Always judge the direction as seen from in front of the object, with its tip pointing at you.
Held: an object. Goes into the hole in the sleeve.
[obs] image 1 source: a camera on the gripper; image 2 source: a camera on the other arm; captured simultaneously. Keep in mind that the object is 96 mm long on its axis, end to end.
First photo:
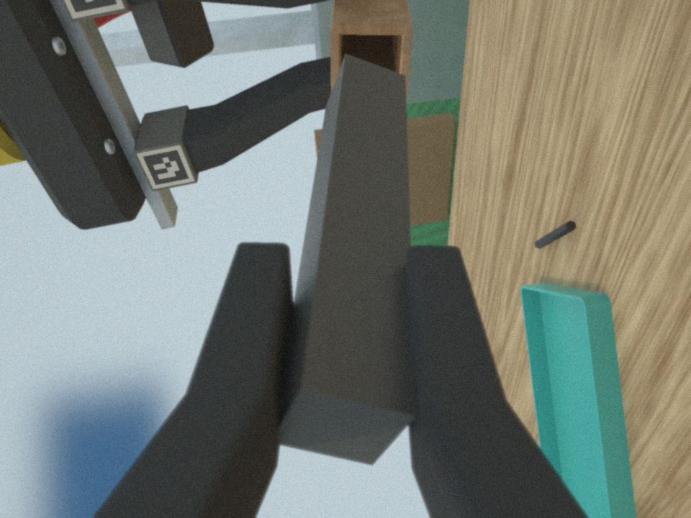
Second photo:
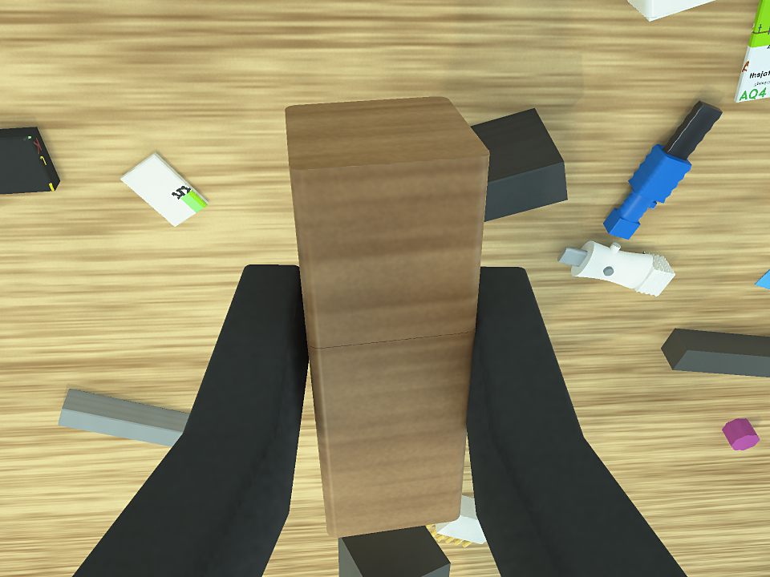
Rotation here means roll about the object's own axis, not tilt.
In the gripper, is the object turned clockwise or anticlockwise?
Anticlockwise

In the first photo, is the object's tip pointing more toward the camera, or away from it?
Away
